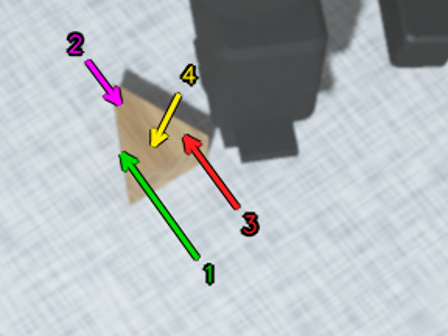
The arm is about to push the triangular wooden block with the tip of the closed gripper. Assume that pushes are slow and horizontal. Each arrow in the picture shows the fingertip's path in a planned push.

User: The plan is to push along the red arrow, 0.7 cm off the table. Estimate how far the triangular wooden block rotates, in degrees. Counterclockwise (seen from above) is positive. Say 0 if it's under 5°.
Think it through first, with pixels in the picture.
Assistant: The push goes from (236, 207) to (186, 137).
In the picture, it goes mostly up.
The center of mass is at (149, 145). Projected to the push's height, it's at (149, 150).
The push's line passes right of the center of mass.
Pushing up, right of the center of mass, turns it counterclockwise.
Answer: 38
